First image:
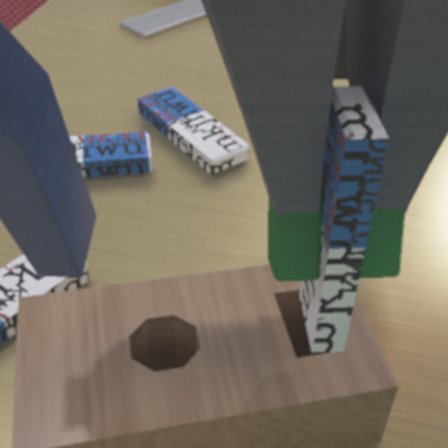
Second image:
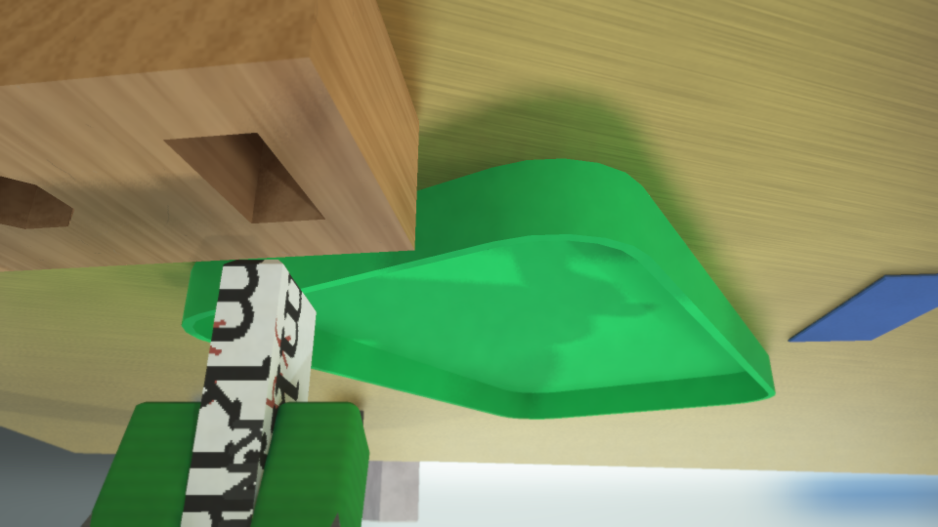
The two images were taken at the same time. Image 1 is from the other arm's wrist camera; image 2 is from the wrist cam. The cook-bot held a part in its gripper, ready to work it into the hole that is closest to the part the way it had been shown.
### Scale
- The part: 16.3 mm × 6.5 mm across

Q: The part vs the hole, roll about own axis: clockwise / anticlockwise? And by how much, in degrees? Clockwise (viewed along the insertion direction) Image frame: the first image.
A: 8° clockwise

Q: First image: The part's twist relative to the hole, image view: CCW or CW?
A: CW

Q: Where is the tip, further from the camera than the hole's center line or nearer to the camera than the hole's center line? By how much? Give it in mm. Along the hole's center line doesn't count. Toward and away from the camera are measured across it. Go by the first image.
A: 8.4 mm nearer

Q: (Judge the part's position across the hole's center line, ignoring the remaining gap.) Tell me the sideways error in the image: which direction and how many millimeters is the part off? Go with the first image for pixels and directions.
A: Right, 3.4 mm

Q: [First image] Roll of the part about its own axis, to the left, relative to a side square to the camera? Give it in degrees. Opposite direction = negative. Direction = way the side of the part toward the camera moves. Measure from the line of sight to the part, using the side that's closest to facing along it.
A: -17

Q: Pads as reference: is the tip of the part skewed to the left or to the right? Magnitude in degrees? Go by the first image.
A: 0°

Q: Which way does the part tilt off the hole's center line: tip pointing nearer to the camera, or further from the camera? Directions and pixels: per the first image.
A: Nearer
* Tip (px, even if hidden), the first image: (320, 325)
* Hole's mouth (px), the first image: (305, 320)
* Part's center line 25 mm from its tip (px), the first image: (335, 234)
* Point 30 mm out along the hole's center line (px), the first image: (319, 221)
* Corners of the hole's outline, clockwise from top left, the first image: (273, 293), (313, 287), (340, 351), (296, 358)
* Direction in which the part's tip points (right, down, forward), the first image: [-0.04, 0.77, 0.64]
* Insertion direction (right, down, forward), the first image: [-0.04, 0.75, 0.66]
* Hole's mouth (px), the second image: (253, 184)
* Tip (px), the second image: (275, 283)
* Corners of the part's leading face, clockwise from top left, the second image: (236, 259), (277, 259), (308, 303), (273, 303)
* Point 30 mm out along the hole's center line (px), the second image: (214, 456)
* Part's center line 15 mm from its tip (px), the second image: (259, 406)
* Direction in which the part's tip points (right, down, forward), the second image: [-0.01, -0.92, 0.40]
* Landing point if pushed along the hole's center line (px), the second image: (283, 218)
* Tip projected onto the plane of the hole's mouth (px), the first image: (315, 351)
